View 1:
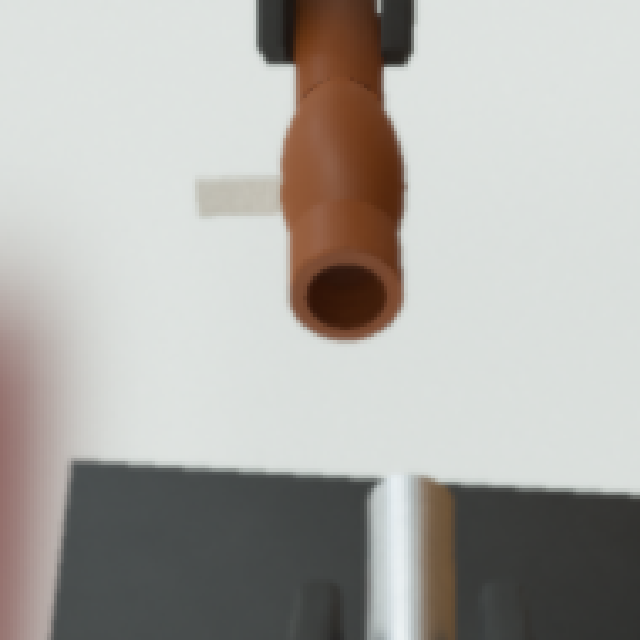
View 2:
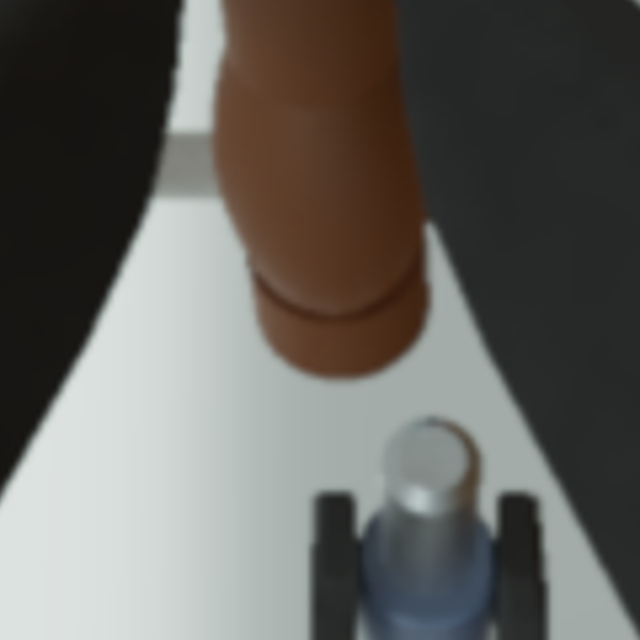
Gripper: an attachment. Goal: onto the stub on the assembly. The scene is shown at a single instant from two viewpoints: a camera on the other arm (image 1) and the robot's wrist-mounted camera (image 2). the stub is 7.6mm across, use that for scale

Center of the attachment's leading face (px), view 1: (346, 297)
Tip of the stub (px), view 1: (410, 492)
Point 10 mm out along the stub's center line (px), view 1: (410, 413)
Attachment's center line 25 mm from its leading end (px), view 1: (341, 157)
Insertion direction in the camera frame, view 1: [0.00, 0.79, -0.61]
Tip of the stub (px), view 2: (432, 458)
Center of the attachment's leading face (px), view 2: (342, 303)
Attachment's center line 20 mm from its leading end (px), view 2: (325, 146)
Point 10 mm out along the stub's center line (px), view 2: (435, 408)
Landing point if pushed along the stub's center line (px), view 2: (345, 450)
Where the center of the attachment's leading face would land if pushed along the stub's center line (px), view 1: (339, 496)
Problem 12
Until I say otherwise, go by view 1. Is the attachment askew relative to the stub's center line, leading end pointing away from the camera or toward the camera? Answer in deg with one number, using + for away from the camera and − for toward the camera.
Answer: -5
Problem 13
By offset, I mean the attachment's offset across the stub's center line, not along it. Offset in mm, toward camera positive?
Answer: -0.8 mm
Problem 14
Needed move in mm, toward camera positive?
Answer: 0.8 mm
